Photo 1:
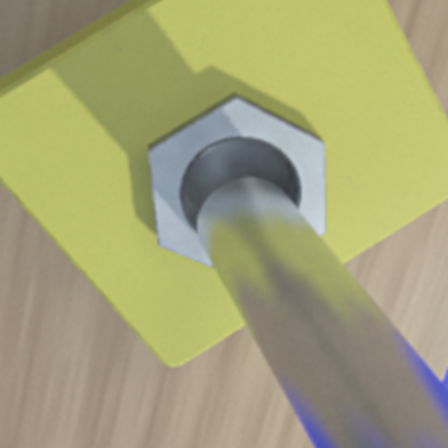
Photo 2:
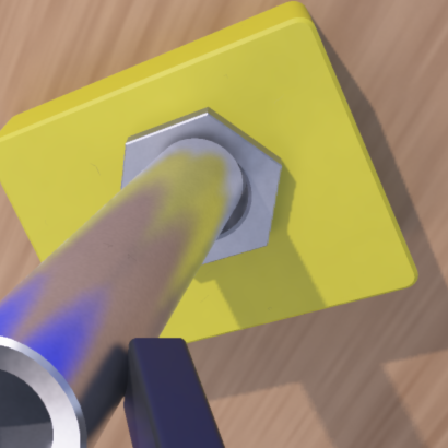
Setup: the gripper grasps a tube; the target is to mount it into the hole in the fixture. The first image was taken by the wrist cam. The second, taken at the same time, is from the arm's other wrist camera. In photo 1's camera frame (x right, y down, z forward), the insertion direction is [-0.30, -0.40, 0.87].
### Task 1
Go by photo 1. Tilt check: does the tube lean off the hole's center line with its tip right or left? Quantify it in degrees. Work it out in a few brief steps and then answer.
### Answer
Tip at (246, 222)
50 mm back along its center line: (313, 321)
If it were straight, that would be at (271, 311)
The difference has a component of 38.0 px right
At about 4.82 px/mm, that's 38.0 / 4.82 = 7.9 mm
Its tail end leans asin(7.9 / 50) = 9° that way, so its tip points left
Final answer: Left, 9°
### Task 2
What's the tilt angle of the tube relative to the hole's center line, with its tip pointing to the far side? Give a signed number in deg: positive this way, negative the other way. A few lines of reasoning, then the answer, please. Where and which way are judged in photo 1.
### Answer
Tip at (246, 222)
50 mm back along its center line: (313, 321)
If it were straight, that would be at (271, 311)
The difference has a component of 23.8 px to the far side
At about 4.13 px/mm, that's 23.8 / 4.13 = 5.8 mm
Its tail end leans asin(5.8 / 50) = 7° that way, so its tip points to the near side
Final answer: -7
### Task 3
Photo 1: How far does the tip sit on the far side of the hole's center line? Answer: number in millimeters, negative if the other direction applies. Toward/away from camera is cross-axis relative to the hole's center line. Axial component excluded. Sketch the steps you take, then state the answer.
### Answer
Photo 1: tip at (246, 222), hole at (242, 194)
Photo 2: tip at (197, 181), hole at (195, 194)
Let g be the gap along the axis, d the offset away from photo 1's camera, and s the offset to the right in photo 1
s ≈ -1.1 mm
In photo 1 it looks 7.4 mm out along the axis: 0.35 g + 0.94 d + 0.01 s = 7.4
In photo 2 it looks -3.9 mm out along the axis: 0.4 g - 0.9 d + 0.18 s = -3.9
Solving: g = 4.6 mm, d = 6.2 mm
Final answer: 6.2
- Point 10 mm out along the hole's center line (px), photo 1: (246, 207)
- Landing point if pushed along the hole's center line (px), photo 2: (197, 175)
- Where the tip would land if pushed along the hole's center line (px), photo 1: (244, 216)
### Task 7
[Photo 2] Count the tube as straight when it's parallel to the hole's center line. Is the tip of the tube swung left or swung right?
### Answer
It's swung right.
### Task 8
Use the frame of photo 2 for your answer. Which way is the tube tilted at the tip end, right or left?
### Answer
Right
